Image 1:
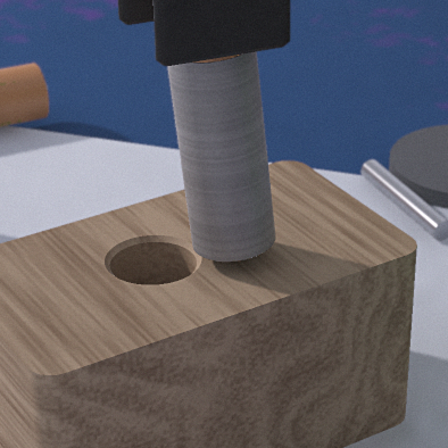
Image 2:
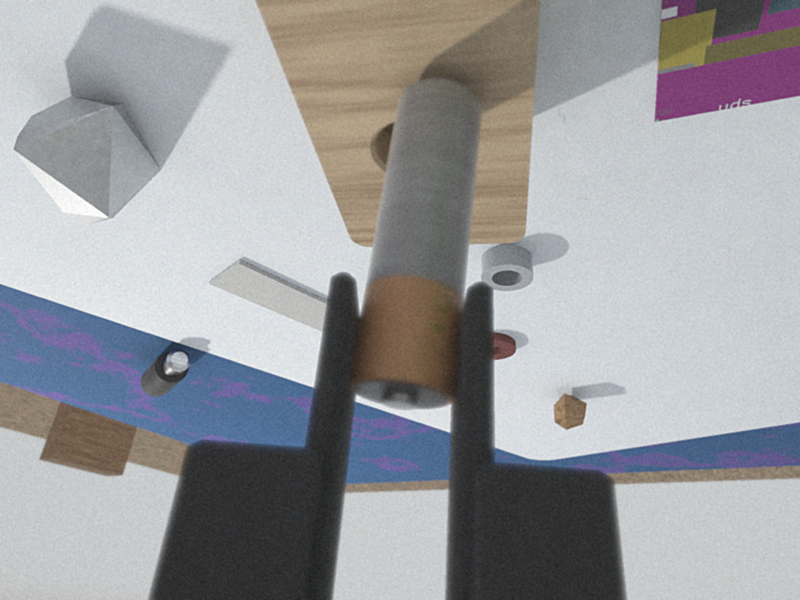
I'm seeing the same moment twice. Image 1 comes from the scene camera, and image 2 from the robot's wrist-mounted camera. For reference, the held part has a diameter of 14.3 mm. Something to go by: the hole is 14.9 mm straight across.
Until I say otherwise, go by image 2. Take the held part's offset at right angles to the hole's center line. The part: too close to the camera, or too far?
Too close

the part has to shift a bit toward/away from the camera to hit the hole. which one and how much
away, 13 mm

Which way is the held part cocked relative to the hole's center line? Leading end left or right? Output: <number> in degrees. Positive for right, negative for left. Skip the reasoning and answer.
4

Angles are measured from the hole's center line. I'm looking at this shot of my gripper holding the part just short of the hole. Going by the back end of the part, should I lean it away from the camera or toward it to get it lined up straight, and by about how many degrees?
Toward the camera, 5°

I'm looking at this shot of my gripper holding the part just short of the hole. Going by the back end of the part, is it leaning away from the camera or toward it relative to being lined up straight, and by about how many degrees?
Away from the camera, 5°
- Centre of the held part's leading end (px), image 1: [234, 242]
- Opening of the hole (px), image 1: [153, 259]
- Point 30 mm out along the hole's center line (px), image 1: [145, 97]
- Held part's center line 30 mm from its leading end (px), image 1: [214, 78]
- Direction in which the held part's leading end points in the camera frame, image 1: [0.10, 0.84, 0.54]
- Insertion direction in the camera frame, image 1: [0.00, 0.83, 0.56]
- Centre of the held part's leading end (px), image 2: [439, 109]
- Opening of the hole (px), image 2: [413, 151]
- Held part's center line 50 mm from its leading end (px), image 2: [400, 396]
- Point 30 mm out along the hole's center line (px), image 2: [402, 286]
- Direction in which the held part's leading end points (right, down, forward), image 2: [0.13, -0.90, 0.41]
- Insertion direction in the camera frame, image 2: [0.07, -0.88, 0.48]
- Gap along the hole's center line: 3 mm
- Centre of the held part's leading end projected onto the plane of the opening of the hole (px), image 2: [440, 98]
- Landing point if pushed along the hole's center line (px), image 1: [234, 255]
